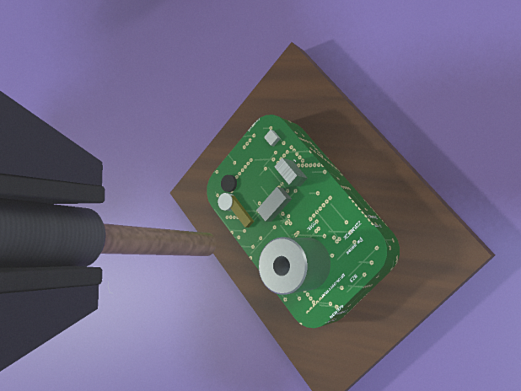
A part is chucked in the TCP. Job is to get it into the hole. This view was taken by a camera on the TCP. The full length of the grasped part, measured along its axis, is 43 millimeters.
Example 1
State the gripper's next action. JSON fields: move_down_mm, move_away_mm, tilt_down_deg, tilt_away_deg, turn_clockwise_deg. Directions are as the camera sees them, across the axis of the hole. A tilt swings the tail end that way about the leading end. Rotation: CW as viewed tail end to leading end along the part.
{"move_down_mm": 5.4, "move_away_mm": -1.4, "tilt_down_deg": 3, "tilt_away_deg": 0, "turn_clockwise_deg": 0}
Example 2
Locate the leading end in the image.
(207, 244)
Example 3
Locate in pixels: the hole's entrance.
(281, 265)
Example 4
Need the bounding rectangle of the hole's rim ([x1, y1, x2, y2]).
[273, 255, 290, 276]
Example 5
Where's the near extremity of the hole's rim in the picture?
(290, 265)
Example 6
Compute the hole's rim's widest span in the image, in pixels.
20 px
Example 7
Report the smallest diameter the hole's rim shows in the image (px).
17 px
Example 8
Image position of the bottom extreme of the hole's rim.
(281, 276)
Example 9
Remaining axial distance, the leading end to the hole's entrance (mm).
23.1 mm
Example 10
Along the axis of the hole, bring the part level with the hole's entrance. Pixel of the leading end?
(275, 244)
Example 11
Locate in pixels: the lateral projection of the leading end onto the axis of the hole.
(214, 271)
